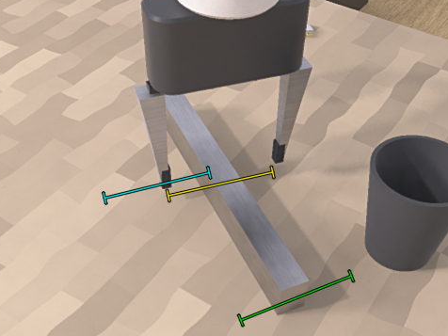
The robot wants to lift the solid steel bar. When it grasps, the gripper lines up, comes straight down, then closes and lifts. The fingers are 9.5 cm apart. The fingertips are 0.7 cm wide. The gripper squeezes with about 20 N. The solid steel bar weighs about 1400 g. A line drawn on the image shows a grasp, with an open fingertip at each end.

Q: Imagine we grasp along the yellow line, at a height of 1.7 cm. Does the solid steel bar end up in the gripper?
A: Yes.
